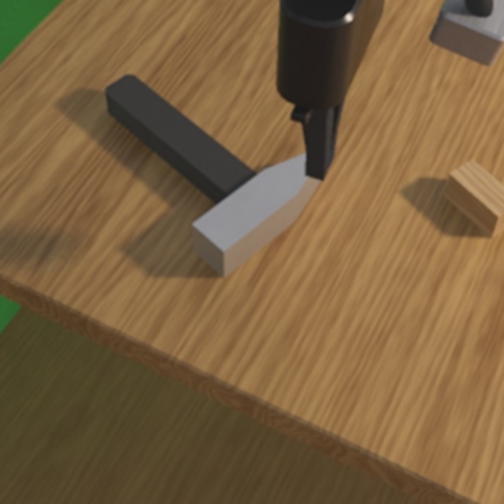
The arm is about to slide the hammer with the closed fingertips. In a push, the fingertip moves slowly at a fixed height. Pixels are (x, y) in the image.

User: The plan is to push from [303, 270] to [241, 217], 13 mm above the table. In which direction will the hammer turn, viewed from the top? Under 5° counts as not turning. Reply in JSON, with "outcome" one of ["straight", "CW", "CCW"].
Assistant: {"outcome": "CW"}
